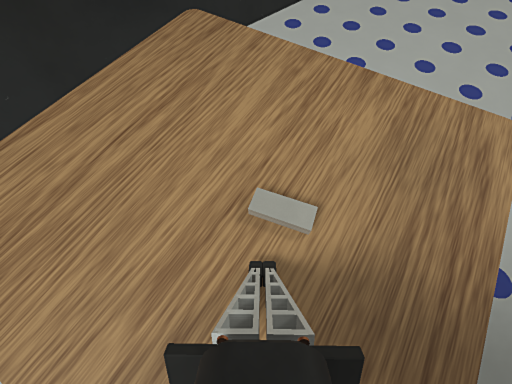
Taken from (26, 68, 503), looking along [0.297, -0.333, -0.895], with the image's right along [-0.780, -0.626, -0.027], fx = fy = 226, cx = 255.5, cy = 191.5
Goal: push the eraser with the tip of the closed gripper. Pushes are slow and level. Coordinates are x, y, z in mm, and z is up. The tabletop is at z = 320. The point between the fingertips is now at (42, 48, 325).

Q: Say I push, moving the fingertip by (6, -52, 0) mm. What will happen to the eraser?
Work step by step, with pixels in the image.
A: The push goes from (262, 266) to (295, 211).
In the image, it goes mostly up.
The center of mass is at (282, 210).
The push's line passes right of the center of mass.
Pushing up, right of the center of mass, turns it counterclockwise.
Answer: It slides, and turns counterclockwise by about 30° (seen from above).

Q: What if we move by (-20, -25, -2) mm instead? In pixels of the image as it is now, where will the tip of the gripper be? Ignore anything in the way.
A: (303, 258)
